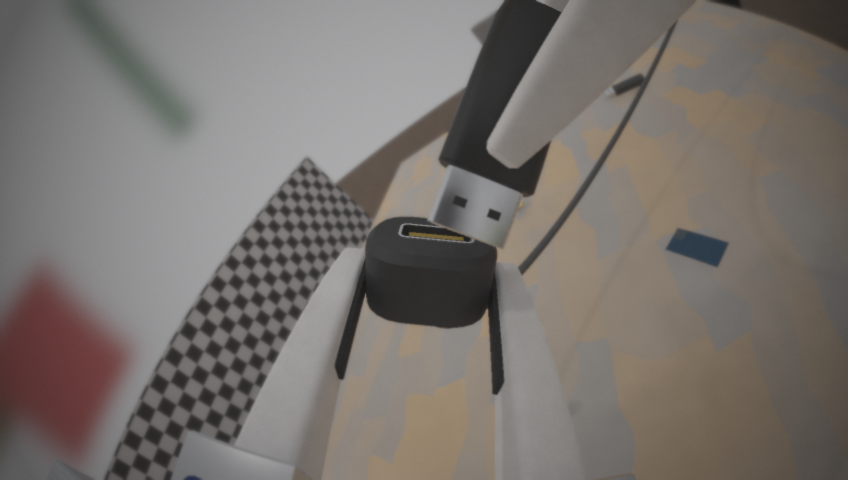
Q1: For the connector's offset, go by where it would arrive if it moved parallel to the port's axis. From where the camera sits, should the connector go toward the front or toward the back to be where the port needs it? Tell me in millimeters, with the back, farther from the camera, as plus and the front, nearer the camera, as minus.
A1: +9.5 mm
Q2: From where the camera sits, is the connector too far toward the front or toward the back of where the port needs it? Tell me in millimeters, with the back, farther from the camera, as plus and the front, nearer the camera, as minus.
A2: -9.5 mm
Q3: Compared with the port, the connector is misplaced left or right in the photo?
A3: Right
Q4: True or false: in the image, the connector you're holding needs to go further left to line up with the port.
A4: True
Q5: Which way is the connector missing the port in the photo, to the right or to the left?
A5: It's missing it to the right.
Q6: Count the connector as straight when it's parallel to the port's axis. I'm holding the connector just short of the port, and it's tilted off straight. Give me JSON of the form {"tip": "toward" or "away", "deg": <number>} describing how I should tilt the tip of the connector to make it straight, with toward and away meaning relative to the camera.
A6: {"tip": "away", "deg": 26}
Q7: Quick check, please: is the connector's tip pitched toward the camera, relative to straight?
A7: Yes
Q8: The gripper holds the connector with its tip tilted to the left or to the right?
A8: The tip is tilted to the left.
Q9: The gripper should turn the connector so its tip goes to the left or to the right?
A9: So the tip goes to the right.
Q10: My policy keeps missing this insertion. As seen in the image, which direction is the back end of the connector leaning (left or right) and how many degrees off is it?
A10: Right, 13 degrees
